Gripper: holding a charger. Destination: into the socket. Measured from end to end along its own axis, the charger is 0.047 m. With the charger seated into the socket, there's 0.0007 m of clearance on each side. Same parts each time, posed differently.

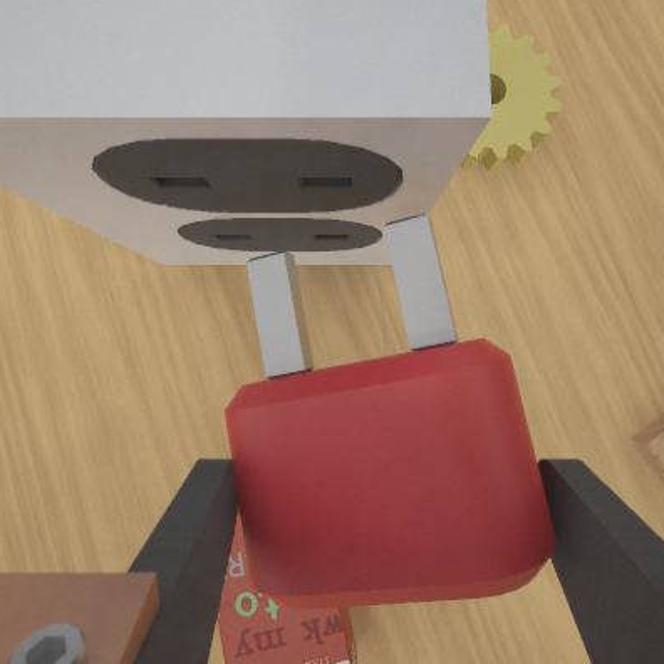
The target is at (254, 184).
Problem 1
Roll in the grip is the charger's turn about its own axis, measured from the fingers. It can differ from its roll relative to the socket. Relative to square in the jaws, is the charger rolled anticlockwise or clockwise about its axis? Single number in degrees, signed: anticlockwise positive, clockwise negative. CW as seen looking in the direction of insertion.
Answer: 18
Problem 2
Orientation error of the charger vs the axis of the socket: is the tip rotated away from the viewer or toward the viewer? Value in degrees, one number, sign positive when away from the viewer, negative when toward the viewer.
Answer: 2
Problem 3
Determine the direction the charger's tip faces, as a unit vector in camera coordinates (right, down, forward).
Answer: [-0.19, -0.97, 0.17]

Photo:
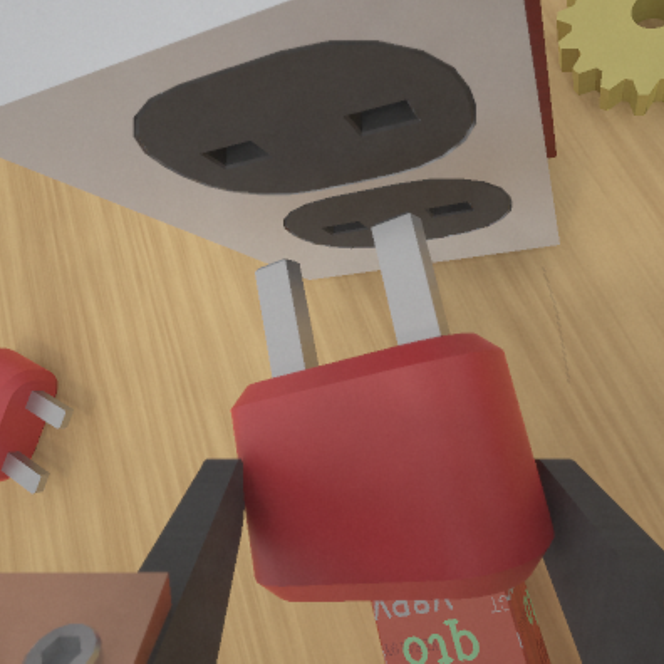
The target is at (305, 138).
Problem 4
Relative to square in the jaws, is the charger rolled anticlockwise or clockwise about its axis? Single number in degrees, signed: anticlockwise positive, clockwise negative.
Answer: 31
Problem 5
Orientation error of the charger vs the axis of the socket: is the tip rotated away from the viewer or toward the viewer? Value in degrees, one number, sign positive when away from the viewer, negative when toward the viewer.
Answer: 1
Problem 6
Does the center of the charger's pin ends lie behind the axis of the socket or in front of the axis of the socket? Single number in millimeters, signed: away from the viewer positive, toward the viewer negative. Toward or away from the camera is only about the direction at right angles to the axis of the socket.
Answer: 14.0
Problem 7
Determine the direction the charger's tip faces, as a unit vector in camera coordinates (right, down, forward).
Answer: [-0.20, -0.95, 0.26]

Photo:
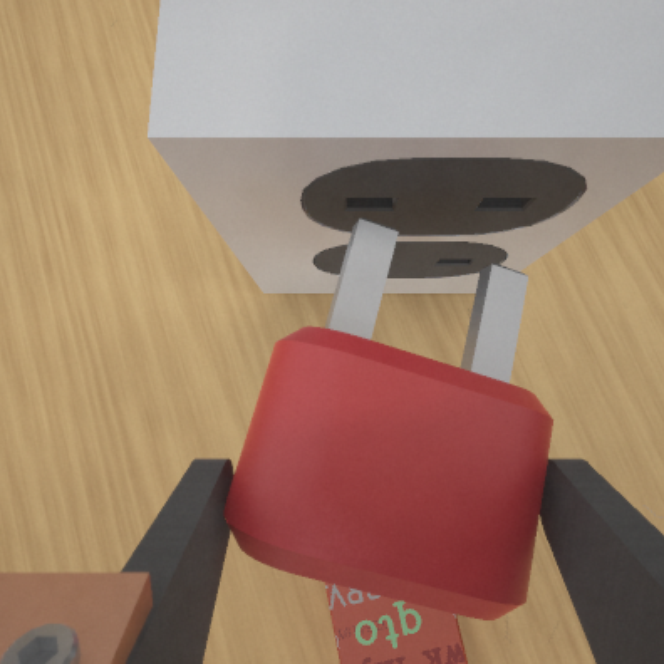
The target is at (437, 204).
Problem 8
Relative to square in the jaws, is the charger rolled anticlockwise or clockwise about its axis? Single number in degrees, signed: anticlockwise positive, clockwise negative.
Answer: -13
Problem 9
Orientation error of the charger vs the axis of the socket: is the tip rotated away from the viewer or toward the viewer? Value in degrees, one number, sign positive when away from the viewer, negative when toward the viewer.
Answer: 6
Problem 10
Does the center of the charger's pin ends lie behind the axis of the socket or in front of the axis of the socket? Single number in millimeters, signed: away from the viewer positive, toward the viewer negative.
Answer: -2.2
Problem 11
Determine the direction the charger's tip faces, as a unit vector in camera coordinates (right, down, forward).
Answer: [0.26, -0.92, 0.28]

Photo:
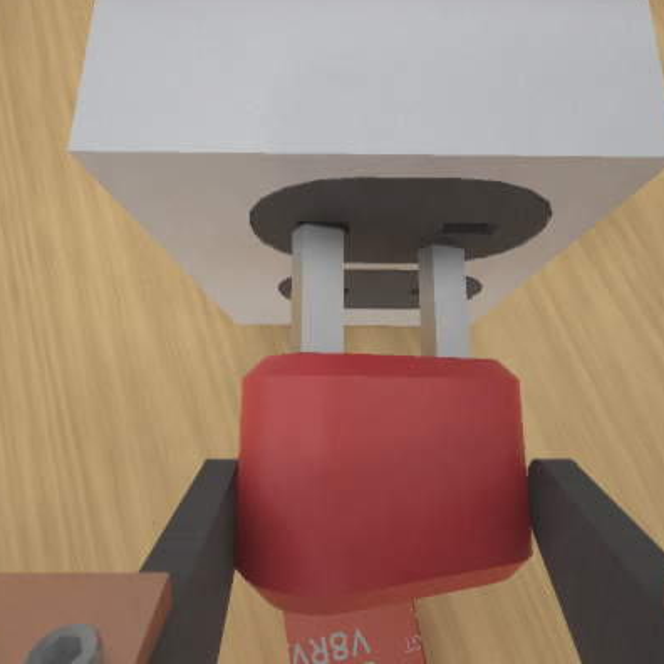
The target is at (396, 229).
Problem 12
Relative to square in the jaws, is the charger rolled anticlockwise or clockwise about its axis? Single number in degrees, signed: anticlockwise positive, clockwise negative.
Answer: -27
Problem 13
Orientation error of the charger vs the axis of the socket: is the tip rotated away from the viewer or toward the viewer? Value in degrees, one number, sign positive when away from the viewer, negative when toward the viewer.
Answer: -4
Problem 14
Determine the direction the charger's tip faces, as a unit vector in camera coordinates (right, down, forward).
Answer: [0.00, -0.97, 0.24]

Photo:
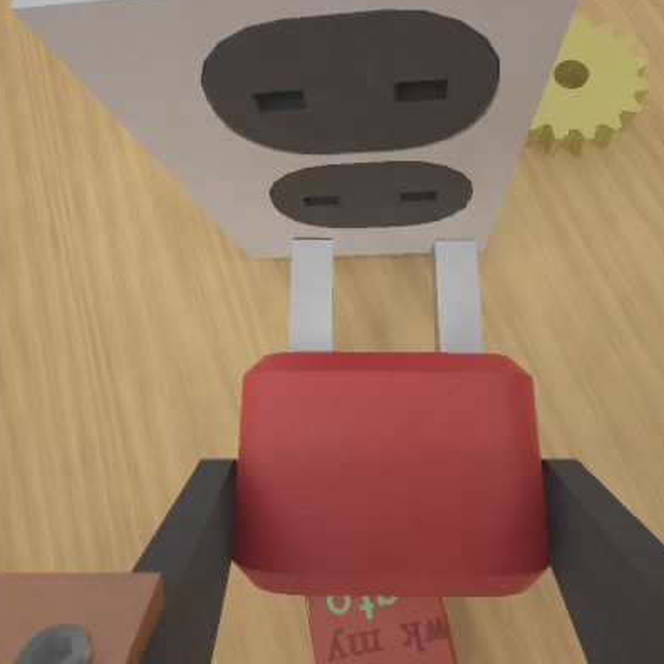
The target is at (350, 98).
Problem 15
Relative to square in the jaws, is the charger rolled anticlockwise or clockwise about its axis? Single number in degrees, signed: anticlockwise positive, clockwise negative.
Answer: 0
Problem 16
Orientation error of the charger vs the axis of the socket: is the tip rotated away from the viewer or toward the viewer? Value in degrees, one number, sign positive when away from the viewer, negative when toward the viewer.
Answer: 0
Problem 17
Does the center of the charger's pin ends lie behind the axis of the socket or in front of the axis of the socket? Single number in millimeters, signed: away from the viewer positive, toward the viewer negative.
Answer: 7.9
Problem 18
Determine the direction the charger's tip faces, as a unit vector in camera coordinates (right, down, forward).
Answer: [0.01, -0.96, 0.30]

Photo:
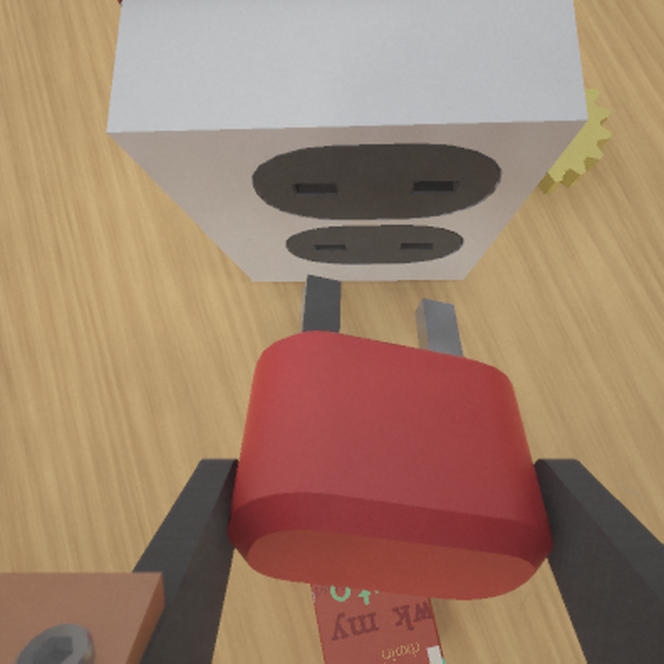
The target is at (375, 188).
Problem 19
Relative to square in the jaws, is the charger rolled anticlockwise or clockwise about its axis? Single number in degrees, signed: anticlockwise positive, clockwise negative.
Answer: -15
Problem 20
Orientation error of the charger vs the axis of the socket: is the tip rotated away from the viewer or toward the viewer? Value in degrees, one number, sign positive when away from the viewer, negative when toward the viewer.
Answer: 34
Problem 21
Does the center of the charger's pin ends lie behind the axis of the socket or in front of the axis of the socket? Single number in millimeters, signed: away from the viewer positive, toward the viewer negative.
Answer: 6.2
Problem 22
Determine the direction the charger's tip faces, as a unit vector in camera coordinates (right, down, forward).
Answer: [0.02, -0.67, 0.74]
